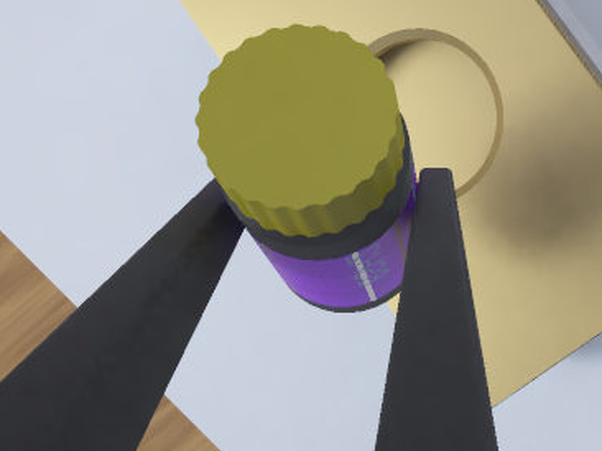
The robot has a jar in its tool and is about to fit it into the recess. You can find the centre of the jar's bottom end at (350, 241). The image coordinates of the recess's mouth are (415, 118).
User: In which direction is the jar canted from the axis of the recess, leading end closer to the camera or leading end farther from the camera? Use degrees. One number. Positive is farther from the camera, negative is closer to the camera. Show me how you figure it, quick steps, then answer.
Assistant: Leading end at (350, 241)
50 mm back along its center line: (306, 136)
If it were straight, that would be at (212, 272)
The difference has a component of 85.7 px closer to the camera
At about 6.77 px/mm, that's 85.7 / 6.77 = 12.7 mm
Its rear end leans asin(12.7 / 50) = 15° that way, so its leading end points farther from the camera
Answer: 15
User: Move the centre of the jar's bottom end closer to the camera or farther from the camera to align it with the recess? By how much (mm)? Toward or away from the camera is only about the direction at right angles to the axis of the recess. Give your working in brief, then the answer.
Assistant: Leading end at (350, 241), recess at (415, 118)
Gap along the axis ≈ 35.3 mm
Pushed straight in, it lands at (411, 227)
Its miss has a component of 10.9 px farther from the camera
Scale that way ≈ 4.41 px/mm
Offset = 10.9 / 4.41 = 2.5 mm
Answer: closer, 2.5 mm
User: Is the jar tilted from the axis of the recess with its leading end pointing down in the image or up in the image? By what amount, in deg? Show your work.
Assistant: Leading end at (350, 241)
50 mm back along its center line: (306, 136)
If it were straight, that would be at (212, 272)
The difference has a component of 129.4 px up in the image
At about 7.38 px/mm, that's 129.4 / 7.38 = 17.5 mm
Its rear end leans asin(17.5 / 50) = 20° that way, so its leading end points down in the image
Answer: down, 20°
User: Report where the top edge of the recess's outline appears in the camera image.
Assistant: (411, 37)
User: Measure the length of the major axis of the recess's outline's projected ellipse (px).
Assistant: 162 px
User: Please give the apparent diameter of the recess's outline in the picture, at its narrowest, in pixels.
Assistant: 153 px
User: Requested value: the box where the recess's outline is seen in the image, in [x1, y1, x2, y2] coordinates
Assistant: [340, 37, 494, 199]
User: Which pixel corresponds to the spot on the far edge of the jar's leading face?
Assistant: (286, 239)
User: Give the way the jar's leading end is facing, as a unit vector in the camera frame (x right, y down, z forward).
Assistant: [-0.02, 0.34, 0.94]
